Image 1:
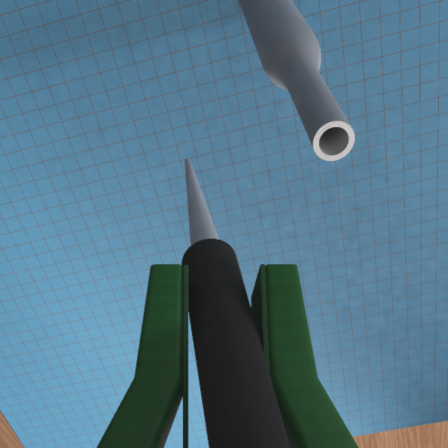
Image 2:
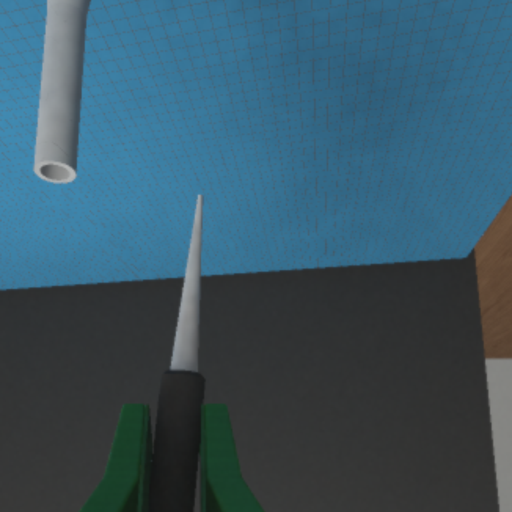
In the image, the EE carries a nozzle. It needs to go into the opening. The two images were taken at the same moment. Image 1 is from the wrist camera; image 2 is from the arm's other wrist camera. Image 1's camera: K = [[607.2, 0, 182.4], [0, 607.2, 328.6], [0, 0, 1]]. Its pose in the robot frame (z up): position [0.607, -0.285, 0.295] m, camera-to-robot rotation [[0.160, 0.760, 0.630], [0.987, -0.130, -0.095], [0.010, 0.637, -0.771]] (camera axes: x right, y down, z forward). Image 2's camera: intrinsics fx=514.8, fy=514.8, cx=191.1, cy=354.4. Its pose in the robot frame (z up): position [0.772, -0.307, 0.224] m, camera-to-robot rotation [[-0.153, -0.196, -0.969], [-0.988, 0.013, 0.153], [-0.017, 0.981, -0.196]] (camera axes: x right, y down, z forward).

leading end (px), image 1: (187, 160)
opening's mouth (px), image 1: (333, 141)
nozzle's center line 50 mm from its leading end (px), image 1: (214, 289)
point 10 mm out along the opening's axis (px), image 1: (343, 159)
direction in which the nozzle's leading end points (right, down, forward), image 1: [-0.08, -0.63, 0.77]
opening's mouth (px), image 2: (55, 172)
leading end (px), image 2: (200, 195)
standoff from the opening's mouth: 6.1 mm
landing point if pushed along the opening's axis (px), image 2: (201, 171)
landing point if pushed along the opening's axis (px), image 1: (186, 149)
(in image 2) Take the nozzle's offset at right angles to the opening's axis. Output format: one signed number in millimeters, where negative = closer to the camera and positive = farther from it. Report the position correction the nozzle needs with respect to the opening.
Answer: 6.5
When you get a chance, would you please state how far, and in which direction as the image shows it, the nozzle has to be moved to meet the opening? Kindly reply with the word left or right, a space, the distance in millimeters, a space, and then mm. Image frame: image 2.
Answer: left 33.5 mm
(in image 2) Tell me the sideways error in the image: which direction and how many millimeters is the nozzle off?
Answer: Right, 33.5 mm
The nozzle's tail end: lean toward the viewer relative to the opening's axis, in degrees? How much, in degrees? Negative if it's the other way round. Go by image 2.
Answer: -1
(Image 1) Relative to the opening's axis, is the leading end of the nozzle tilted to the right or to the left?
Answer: left
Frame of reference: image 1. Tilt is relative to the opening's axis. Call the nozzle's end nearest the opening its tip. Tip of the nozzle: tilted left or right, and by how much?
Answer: Left by 4°
